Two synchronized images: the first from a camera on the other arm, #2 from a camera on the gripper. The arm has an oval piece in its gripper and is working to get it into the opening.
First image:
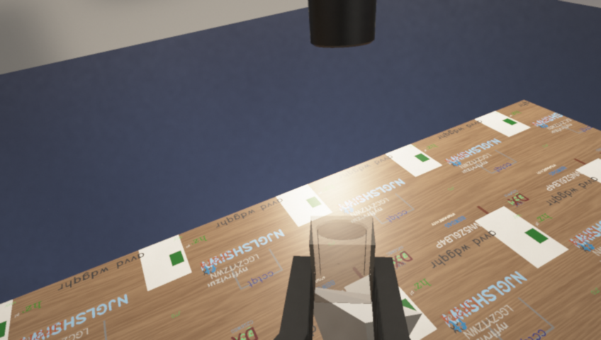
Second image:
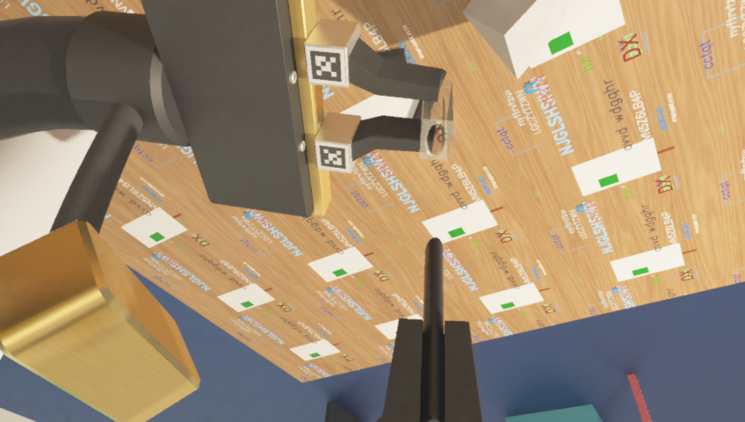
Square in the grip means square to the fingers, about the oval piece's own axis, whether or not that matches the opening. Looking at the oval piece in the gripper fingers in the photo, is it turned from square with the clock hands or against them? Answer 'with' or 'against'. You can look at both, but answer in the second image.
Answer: with
